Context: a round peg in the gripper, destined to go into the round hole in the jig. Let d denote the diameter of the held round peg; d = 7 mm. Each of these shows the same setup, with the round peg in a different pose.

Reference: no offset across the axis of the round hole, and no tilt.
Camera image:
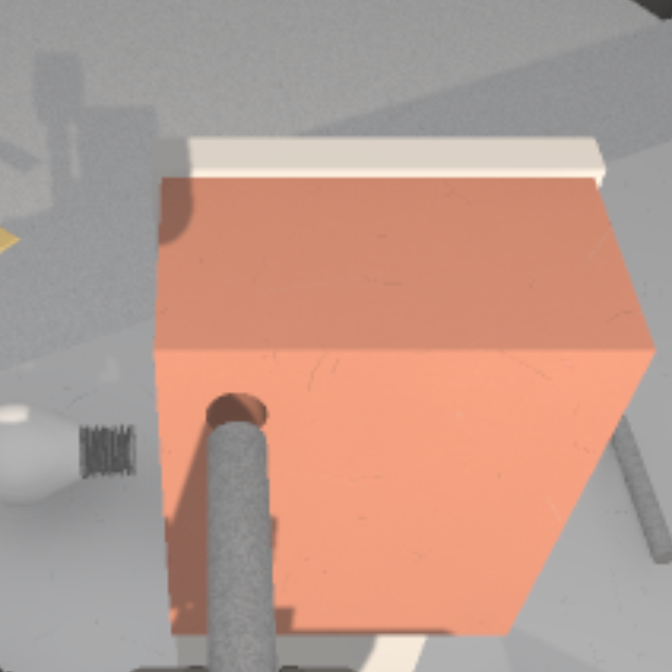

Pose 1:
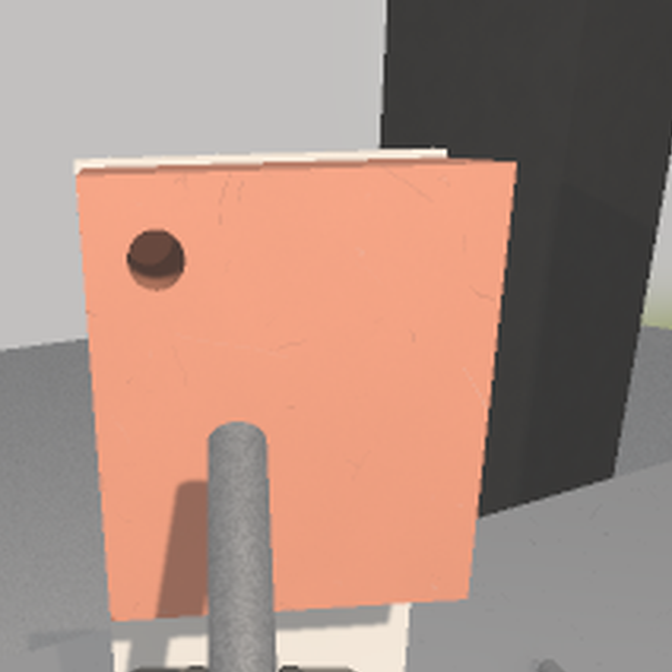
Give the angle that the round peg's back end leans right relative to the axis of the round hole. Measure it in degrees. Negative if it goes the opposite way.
-4.4

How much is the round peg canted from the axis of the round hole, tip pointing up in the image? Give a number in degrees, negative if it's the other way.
+31.0
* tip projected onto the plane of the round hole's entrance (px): [218, 397]

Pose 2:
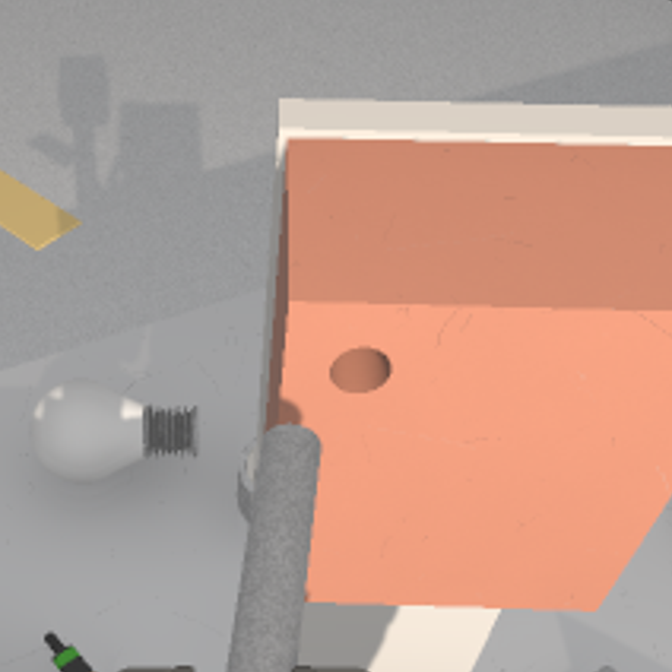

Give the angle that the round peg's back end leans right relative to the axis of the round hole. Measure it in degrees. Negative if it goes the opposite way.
-6.2

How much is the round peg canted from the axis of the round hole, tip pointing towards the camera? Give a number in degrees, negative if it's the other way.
-0.9
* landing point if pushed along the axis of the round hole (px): [290, 381]

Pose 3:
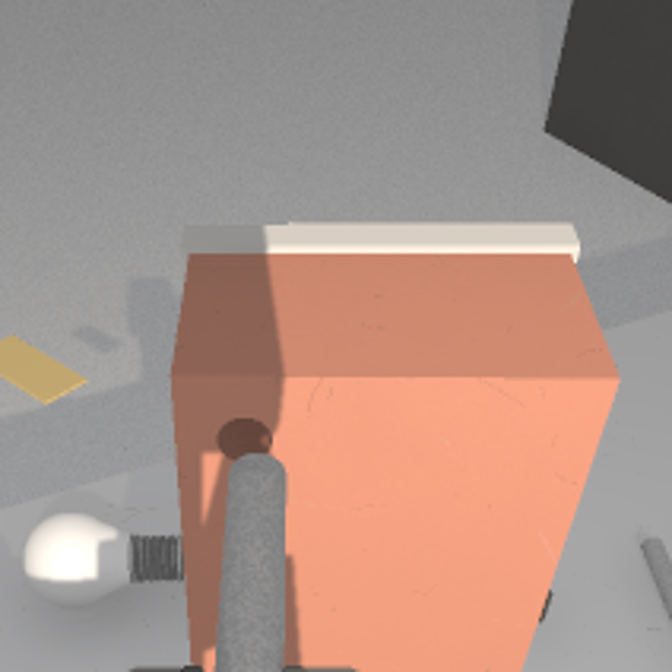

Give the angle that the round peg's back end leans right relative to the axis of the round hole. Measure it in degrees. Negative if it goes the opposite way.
0.0

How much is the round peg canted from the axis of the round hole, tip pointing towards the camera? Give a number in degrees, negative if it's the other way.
0.0
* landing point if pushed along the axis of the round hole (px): [260, 415]
